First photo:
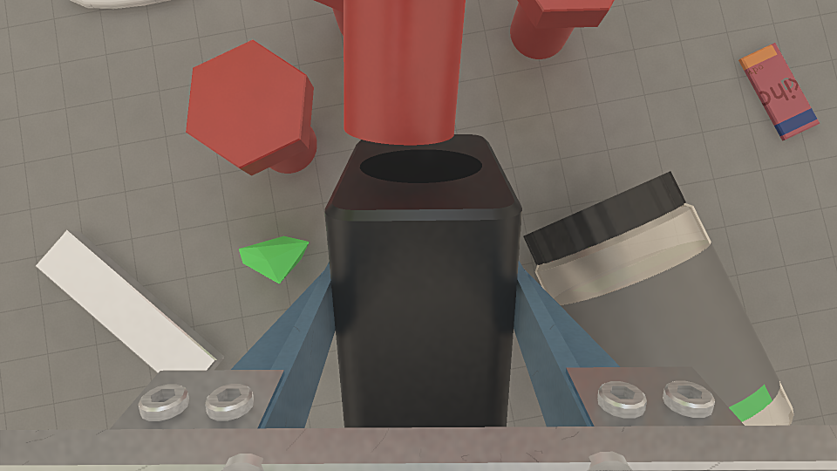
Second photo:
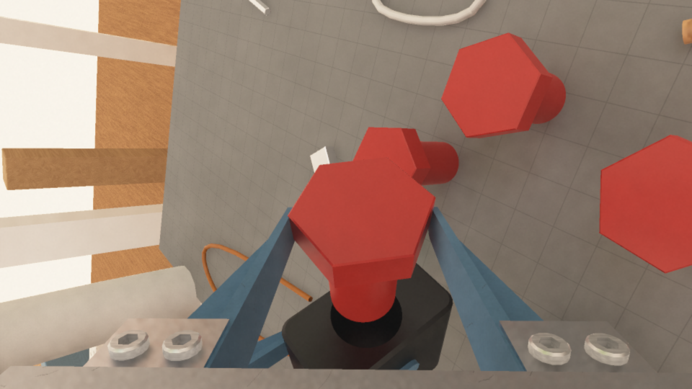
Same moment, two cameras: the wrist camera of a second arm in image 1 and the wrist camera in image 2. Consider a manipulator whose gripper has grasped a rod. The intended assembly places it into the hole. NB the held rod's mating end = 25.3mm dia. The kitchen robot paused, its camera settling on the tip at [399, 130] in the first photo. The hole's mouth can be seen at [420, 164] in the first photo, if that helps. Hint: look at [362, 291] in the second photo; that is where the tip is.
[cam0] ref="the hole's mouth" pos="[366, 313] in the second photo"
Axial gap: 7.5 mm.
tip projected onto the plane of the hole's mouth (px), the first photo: [400, 161]
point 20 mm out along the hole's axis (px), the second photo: [365, 285]
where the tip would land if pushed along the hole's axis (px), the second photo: [363, 301]
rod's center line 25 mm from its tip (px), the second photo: [362, 257]
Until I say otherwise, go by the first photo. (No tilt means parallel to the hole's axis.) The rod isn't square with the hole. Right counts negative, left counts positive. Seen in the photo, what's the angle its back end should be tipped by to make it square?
4°
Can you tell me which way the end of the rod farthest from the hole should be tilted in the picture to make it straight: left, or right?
Left
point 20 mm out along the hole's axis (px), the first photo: [419, 74]
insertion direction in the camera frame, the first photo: [0.01, 0.92, 0.40]
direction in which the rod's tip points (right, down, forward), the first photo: [-0.06, 0.90, 0.42]
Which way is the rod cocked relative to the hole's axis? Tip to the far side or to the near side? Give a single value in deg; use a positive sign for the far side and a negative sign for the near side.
2
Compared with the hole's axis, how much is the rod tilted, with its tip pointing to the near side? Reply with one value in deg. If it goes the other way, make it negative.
-2
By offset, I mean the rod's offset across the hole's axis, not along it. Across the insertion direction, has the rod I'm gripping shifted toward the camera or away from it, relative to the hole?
It has shifted away from the camera.
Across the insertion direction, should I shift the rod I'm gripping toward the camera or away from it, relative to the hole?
I should shift it toward the camera.
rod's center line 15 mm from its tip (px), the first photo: [402, 62]
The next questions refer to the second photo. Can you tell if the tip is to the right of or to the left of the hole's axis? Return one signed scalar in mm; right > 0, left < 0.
-1.0
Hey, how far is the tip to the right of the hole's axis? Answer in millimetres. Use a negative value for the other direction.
-1.0
